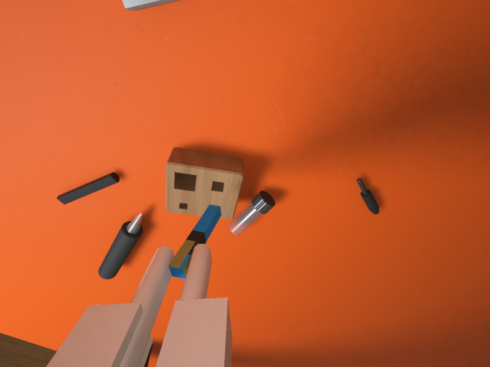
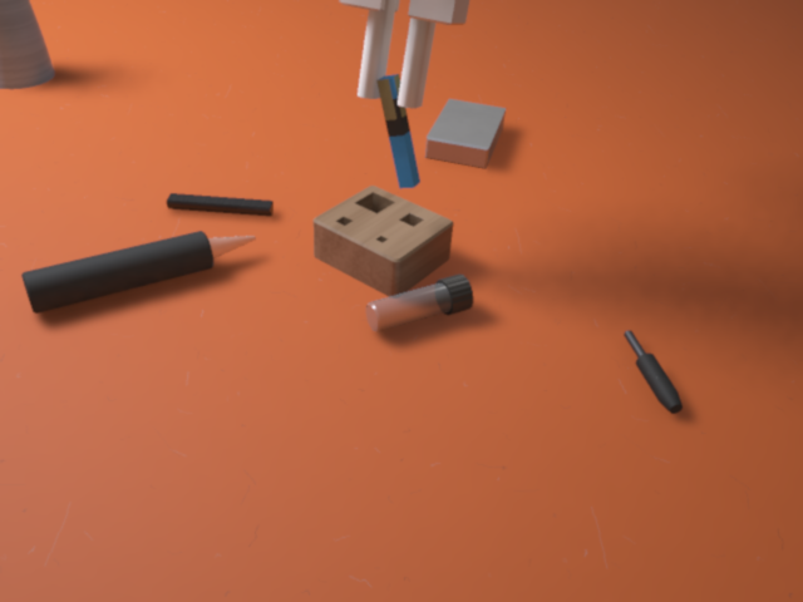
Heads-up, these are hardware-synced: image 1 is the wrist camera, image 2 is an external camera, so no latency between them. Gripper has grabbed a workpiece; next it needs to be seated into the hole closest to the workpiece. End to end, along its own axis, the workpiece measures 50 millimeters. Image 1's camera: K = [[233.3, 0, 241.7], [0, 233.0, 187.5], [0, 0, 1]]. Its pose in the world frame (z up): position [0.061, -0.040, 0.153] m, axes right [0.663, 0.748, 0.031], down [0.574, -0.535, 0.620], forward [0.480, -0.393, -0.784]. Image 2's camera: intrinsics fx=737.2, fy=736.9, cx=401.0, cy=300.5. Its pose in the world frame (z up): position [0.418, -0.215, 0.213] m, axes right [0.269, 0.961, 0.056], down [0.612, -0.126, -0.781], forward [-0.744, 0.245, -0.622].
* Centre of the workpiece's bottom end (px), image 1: (215, 209)
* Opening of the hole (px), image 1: (218, 186)
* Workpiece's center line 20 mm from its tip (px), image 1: (202, 230)
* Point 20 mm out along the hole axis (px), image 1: (216, 205)
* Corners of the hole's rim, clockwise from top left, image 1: (212, 181), (225, 182), (223, 192), (211, 190)
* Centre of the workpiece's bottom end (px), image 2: (410, 185)
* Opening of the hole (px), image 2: (411, 219)
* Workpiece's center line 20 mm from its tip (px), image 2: (401, 143)
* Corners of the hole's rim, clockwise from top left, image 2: (399, 219), (410, 212), (424, 219), (413, 226)
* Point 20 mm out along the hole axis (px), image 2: (414, 183)
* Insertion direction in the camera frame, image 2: [-0.06, 0.78, 0.62]
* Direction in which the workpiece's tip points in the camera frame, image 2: [0.20, 0.88, 0.44]
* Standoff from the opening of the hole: 20.3 mm
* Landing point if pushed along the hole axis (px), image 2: (407, 222)
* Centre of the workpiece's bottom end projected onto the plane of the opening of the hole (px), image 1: (217, 190)
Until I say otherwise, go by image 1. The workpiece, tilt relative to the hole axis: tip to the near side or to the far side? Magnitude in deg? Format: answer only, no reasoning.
2° to the far side
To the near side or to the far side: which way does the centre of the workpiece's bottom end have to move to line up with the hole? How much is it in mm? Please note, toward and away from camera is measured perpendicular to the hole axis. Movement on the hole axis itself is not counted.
3.3 mm to the near side
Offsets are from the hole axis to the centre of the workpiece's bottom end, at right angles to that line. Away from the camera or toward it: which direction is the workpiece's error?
Away from the camera.
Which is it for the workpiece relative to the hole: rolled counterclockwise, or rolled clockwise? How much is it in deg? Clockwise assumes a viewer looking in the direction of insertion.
Unclear from this view: somewhere between 3° clockwise and 25° counterclockwise. I'd look again from closer, or from another side.
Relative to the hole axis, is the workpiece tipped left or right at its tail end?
Left
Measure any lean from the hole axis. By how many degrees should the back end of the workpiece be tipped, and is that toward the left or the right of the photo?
19°, toward the right.
